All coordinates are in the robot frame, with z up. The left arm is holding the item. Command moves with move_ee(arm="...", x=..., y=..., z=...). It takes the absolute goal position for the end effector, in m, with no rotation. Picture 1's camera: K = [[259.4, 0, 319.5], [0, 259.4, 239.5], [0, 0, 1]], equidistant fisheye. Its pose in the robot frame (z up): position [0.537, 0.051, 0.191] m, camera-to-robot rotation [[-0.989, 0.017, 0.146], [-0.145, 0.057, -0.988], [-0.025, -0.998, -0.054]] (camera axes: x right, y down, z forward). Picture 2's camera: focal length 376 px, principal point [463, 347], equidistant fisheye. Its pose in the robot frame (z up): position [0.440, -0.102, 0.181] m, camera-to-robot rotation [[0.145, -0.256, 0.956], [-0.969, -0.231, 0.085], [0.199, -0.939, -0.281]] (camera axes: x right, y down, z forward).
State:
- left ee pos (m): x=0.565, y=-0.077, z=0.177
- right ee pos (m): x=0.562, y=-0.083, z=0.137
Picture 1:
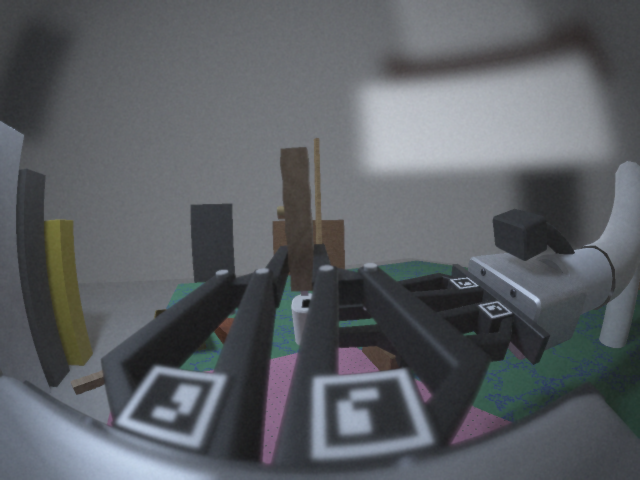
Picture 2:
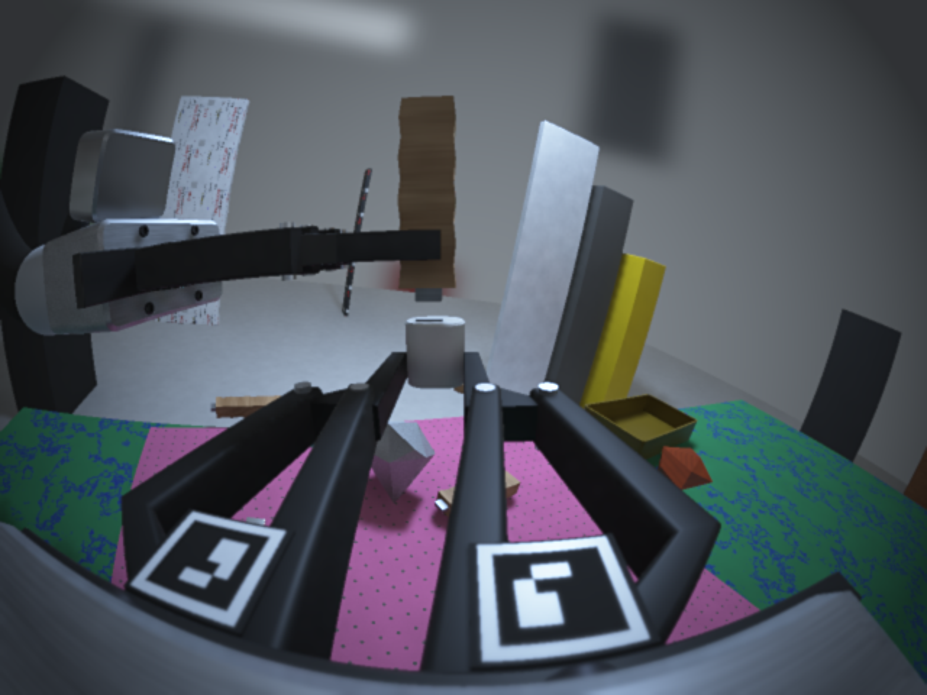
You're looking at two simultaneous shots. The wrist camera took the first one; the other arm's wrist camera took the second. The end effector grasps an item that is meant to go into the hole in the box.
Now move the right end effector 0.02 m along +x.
move_ee(arm="right", x=0.582, y=-0.083, z=0.137)
